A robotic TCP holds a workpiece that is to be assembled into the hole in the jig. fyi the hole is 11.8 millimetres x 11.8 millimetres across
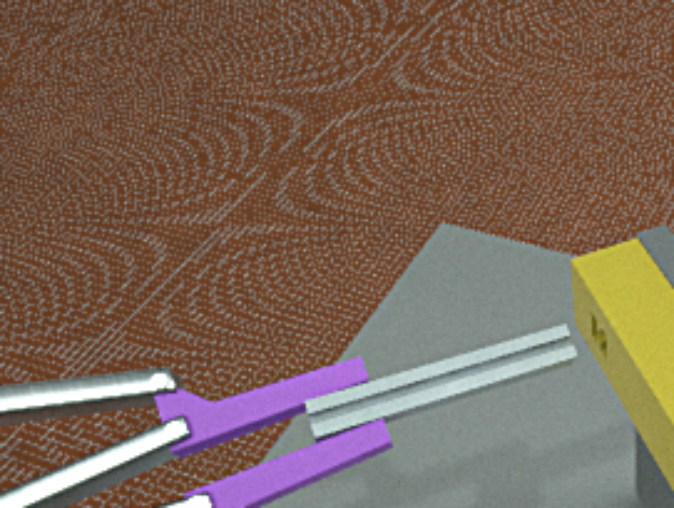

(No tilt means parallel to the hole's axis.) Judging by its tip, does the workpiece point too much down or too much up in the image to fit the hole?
down
